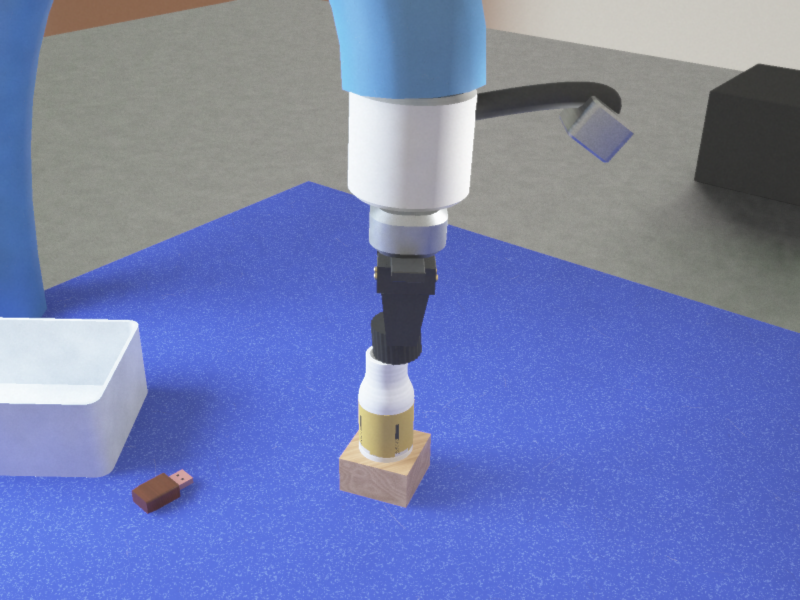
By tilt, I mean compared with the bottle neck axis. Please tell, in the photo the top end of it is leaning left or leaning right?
left

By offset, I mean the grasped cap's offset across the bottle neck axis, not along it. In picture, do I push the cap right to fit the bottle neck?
No

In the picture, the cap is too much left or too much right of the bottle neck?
Too much right

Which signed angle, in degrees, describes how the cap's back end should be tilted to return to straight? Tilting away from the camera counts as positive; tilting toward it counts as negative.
+2.2°

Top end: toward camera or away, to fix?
away
